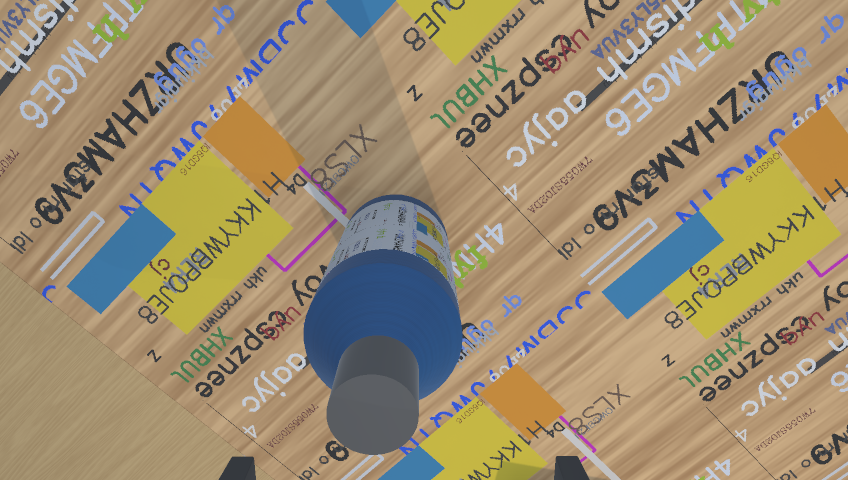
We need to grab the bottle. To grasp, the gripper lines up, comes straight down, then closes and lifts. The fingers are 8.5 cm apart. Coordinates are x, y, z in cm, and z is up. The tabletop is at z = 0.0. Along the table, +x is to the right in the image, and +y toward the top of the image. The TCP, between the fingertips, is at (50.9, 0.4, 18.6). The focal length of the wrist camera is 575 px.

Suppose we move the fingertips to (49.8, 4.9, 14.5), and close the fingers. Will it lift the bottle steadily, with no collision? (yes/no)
no

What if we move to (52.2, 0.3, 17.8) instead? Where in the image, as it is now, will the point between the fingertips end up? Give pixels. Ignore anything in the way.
(448, 463)

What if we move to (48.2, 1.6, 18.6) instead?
(309, 444)
